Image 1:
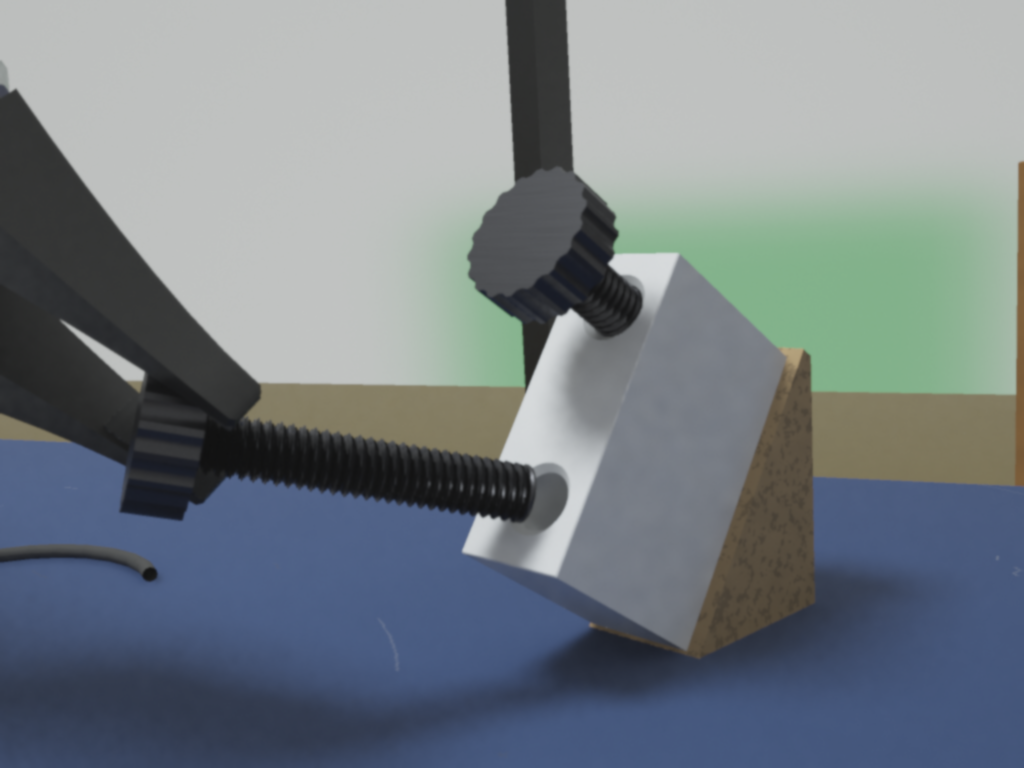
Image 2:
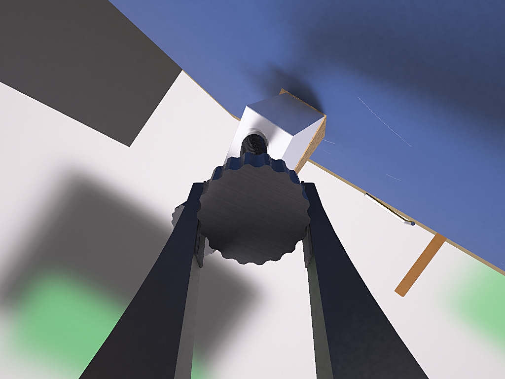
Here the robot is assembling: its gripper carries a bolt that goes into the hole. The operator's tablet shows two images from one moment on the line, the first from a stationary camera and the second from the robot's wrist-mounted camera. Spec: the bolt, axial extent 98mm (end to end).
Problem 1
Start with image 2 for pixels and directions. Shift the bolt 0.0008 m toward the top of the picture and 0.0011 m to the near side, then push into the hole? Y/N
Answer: No. That move goes the wrong way. Swing the bolt's back end 12° toward the top of the picture and 27° to the far side, pivoting on its tip. Move the bolt 0.0008 m toward the top of the picture and 0.0011 m to the far side. Then push it straight in.
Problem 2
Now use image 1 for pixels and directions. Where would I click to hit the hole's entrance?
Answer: (538, 498)
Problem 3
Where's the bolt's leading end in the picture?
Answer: (525, 494)
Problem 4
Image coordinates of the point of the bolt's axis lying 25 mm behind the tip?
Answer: (434, 479)
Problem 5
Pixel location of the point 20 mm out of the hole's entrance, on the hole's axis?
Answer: (489, 467)
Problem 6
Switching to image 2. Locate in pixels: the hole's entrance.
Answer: (254, 143)
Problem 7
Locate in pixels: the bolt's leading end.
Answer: (253, 145)
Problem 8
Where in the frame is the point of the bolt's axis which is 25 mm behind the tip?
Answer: (253, 156)
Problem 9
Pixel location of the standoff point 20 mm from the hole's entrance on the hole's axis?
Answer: (238, 152)
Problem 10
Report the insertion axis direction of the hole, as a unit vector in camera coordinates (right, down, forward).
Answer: [0.49, -0.38, 0.78]
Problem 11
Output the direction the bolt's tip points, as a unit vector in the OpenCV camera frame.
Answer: [0.00, -0.38, 0.93]
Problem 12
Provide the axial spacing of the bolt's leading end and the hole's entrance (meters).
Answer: 0.0037
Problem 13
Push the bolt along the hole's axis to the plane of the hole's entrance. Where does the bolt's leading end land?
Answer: (256, 144)
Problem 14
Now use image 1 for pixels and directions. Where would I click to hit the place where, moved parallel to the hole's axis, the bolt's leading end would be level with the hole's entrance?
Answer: (534, 499)
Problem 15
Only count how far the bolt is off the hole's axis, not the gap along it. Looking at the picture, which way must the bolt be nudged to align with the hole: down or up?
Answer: Up
